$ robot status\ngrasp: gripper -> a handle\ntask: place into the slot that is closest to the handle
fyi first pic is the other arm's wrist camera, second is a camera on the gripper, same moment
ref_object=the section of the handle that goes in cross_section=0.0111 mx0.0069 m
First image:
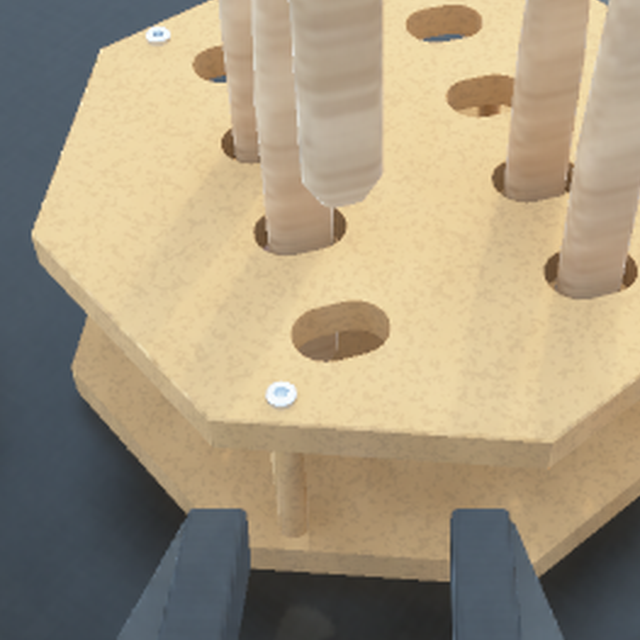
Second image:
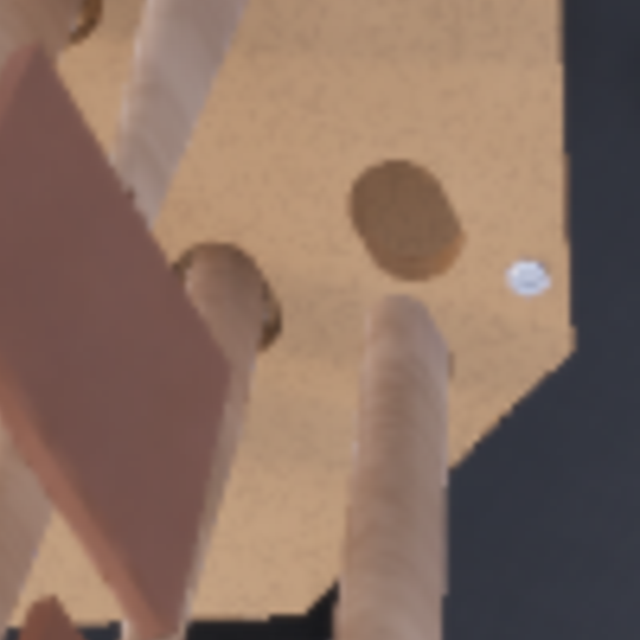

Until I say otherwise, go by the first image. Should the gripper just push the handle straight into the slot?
Yes. It's lined up and straight, so slide it straight in.
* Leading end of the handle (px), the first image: (343, 195)
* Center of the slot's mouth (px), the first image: (340, 330)
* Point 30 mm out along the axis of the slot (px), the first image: (335, 185)
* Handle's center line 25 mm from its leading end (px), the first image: (337, 41)
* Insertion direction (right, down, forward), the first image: [-0.02, 0.64, 0.76]
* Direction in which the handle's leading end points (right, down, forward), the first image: [-0.02, 0.64, 0.77]
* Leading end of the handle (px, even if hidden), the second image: (409, 324)
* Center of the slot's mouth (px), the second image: (405, 221)
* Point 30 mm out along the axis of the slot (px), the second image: (396, 336)
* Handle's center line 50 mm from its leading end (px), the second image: (393, 573)
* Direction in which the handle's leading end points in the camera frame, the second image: [-0.01, -0.52, 0.85]
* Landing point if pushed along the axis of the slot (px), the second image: (417, 212)
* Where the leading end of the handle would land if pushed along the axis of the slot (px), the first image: (347, 337)

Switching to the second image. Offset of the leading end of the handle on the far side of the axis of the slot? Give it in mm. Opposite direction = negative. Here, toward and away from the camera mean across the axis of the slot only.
-1.3

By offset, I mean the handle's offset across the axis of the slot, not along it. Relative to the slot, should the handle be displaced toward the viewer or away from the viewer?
Away from the viewer

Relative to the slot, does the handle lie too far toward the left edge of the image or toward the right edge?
It lies too far toward the right edge.

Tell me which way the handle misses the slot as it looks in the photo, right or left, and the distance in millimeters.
Right, 1.2 millimeters
